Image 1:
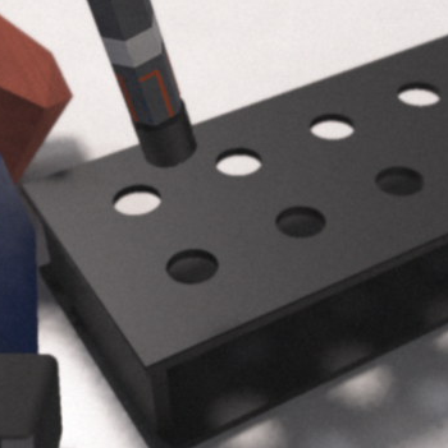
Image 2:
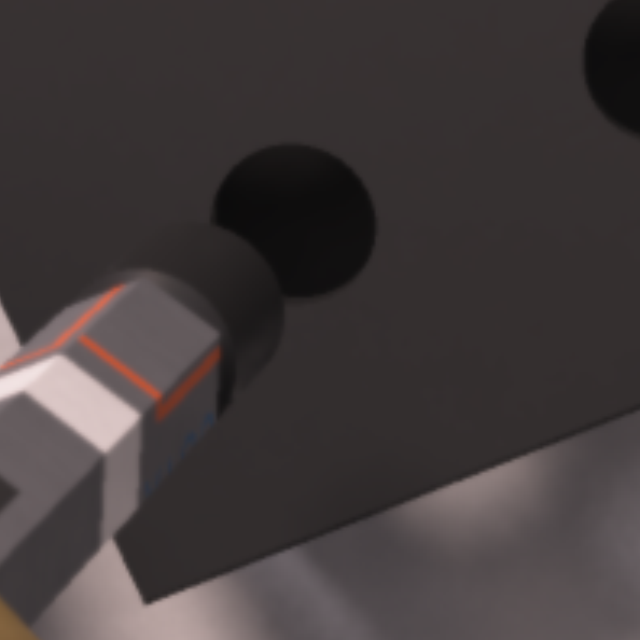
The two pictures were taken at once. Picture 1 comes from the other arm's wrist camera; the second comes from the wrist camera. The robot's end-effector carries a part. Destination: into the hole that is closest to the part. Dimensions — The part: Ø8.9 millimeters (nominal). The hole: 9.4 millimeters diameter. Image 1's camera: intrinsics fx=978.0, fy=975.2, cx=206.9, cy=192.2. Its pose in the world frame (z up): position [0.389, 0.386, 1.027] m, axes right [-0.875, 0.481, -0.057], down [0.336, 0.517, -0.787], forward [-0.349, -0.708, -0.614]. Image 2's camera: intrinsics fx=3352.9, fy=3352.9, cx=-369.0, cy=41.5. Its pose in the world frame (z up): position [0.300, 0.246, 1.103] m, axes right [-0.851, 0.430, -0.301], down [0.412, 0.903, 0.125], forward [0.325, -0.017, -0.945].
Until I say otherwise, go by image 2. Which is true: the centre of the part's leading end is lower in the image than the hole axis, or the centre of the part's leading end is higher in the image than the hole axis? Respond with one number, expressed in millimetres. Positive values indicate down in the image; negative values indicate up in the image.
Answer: -0.5
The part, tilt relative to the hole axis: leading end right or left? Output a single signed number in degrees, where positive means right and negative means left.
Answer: 10
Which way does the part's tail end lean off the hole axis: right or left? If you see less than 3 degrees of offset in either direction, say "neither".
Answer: left
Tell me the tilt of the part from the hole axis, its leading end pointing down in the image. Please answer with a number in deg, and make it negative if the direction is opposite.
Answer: -7
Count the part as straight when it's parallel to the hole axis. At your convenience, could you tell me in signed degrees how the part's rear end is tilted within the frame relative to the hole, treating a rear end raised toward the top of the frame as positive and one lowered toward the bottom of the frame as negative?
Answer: -7°
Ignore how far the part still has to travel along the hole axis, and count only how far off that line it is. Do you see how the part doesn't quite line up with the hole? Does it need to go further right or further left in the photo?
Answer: It needs to go further right.
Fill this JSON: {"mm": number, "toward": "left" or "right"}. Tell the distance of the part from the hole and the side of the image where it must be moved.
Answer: {"mm": 1.6, "toward": "right"}
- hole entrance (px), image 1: (192, 266)
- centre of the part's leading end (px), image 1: (172, 152)
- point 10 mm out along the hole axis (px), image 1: (188, 223)
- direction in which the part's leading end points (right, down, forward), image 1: [0.22, 0.68, 0.70]
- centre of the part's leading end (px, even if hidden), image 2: (204, 300)
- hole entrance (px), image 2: (292, 224)
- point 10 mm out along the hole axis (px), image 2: (271, 257)
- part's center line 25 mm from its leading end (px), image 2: (30, 474)
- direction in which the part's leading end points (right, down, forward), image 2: [0.46, -0.24, 0.86]
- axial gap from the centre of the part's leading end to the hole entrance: 24.7 mm
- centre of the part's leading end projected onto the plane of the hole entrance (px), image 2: (264, 215)
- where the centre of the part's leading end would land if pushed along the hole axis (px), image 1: (183, 265)
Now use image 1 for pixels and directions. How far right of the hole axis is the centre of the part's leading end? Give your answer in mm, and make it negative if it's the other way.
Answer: -1.6
